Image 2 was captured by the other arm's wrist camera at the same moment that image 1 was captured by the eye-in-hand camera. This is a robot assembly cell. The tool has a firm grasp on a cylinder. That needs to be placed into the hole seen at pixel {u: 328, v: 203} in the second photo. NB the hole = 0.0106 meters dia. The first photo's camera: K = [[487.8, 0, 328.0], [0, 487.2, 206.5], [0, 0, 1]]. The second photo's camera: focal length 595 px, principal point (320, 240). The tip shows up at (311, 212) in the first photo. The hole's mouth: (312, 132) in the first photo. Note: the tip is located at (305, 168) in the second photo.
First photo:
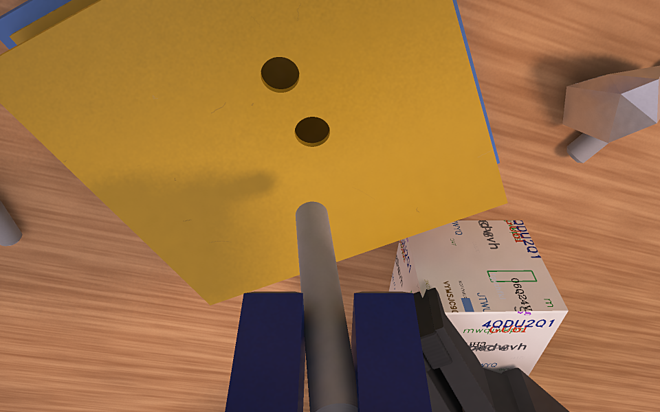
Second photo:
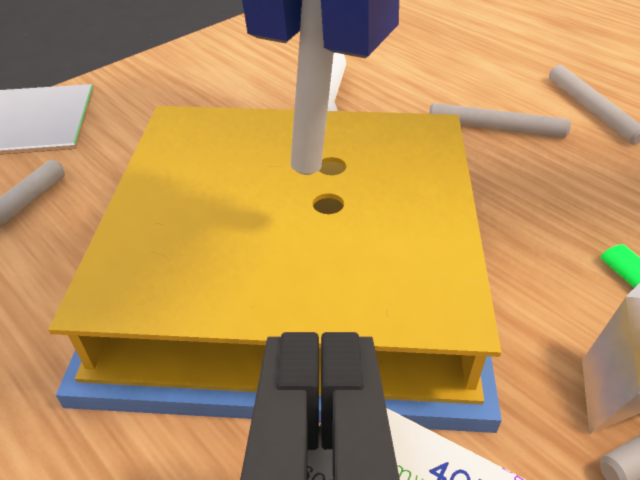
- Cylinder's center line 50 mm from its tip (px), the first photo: (328, 355)
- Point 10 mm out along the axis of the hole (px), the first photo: (313, 151)
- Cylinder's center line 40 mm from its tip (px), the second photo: (317, 34)
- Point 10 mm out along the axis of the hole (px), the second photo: (328, 180)
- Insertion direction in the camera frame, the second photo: [0.01, 0.71, 0.70]
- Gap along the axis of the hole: 22 mm
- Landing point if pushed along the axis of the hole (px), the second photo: (307, 224)
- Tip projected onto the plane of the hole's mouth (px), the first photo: (309, 165)
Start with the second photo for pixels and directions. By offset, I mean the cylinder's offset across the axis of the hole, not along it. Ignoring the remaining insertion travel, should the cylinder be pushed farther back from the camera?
Yes.
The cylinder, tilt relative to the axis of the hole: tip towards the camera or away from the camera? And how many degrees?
Towards, 5.4 degrees
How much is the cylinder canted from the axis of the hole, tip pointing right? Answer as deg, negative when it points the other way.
-5.9
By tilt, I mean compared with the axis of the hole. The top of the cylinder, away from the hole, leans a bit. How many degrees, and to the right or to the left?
5.9° to the right
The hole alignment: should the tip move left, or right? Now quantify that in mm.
Right, 7 mm
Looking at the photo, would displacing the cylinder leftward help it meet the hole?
No
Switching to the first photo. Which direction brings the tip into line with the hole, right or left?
Right
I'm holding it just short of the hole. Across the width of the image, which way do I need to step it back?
To the right.
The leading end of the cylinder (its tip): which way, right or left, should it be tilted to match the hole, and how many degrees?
Right, 2.7°
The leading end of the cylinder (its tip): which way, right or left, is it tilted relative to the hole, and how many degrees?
Left, 2.7°
